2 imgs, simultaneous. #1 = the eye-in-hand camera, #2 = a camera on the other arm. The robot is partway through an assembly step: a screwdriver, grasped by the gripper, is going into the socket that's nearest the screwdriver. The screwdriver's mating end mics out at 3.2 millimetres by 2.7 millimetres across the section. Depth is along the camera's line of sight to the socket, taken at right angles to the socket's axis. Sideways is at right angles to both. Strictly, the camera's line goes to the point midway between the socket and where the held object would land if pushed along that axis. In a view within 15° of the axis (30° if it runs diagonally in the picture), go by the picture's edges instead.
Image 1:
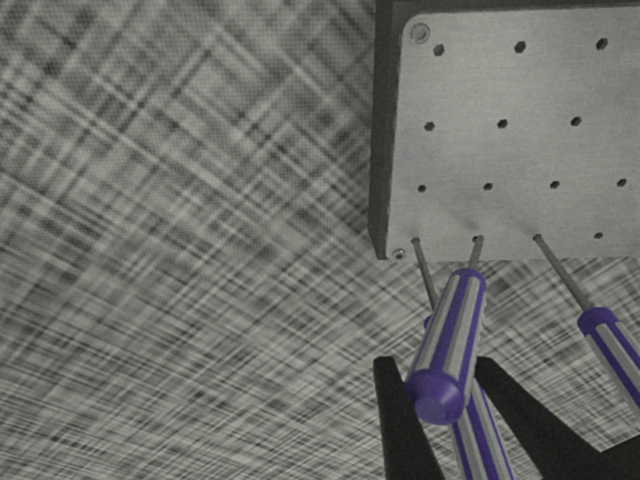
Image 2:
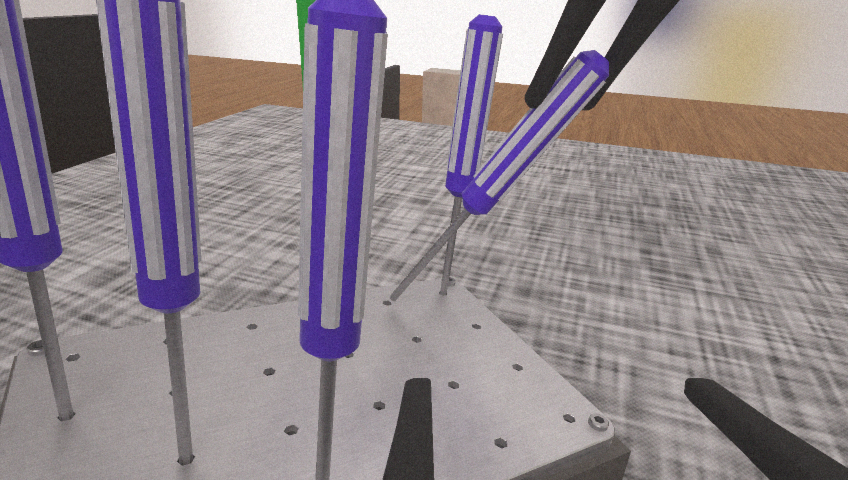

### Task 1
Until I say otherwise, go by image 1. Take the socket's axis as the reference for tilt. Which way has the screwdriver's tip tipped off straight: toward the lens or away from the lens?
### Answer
Away from the lens, by 28°.
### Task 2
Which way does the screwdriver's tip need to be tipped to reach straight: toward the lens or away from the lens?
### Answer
Toward the lens, by 28°.
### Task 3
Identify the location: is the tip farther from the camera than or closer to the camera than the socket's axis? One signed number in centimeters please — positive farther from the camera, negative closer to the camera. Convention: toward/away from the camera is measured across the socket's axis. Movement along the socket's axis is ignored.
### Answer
-0.3
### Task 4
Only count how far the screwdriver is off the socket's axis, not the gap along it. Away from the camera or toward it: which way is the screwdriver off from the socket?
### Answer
toward
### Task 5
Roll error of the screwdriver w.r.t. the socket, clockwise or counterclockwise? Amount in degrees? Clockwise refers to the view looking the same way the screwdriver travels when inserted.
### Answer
Can't tell exactly from this view: somewhere between 32 degrees clockwise and 2 degrees counterclockwise. A closer look or another angle would help.
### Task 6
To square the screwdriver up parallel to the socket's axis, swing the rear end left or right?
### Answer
right
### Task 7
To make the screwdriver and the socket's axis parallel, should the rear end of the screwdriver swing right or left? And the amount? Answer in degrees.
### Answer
right, 12 degrees
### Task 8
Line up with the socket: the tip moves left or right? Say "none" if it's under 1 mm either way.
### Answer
left
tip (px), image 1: (480, 237)
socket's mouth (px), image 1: (476, 239)
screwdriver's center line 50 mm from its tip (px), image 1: (467, 283)
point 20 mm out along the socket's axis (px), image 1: (491, 269)
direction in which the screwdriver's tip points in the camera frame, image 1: [0.41, -0.30, 0.86]
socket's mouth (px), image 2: (387, 302)
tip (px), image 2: (392, 299)
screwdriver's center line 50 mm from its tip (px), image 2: (472, 206)
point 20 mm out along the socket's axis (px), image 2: (392, 258)
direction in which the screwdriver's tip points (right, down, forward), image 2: [-0.59, 0.71, 0.39]
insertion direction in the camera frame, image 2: [-0.12, 0.90, 0.41]
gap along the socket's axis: 0.4 cm
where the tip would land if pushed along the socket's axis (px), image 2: (391, 307)
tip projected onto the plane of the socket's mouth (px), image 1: (477, 232)
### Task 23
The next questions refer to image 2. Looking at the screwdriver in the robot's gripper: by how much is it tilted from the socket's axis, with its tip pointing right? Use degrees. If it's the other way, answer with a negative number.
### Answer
-29
